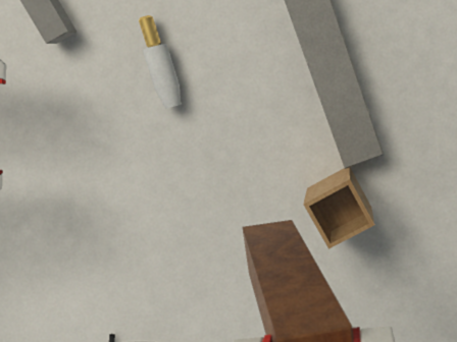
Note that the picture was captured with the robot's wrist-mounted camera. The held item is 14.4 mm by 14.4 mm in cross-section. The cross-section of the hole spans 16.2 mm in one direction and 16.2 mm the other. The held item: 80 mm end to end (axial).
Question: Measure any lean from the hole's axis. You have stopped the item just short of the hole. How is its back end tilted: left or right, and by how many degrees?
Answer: Right, 12.0°

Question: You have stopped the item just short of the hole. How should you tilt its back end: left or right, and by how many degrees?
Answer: Left, 12.0°

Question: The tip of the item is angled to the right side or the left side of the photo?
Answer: It is angled to the left side.

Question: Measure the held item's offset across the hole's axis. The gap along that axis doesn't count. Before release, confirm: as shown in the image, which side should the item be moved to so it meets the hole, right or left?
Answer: Right

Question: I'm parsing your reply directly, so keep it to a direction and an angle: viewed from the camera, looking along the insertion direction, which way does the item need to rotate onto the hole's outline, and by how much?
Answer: counterclockwise 23.2°

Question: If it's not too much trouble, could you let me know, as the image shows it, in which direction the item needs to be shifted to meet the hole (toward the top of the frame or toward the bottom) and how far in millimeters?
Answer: Toward the bottom of the frame, 3.6 mm
